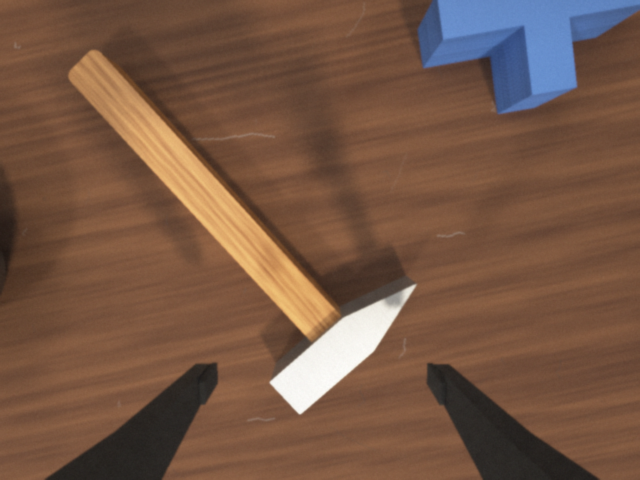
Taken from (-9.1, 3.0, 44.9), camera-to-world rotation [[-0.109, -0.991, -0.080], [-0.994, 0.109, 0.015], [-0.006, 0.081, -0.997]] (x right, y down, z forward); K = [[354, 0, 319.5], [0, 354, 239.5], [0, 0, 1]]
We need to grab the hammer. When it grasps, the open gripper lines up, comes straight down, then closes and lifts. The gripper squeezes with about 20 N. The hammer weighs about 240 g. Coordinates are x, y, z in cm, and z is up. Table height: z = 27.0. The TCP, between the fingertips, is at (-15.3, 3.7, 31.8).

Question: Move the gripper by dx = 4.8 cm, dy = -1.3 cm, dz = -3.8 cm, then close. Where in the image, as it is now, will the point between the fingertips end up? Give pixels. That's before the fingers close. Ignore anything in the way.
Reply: (338, 238)

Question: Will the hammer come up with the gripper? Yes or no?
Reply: No
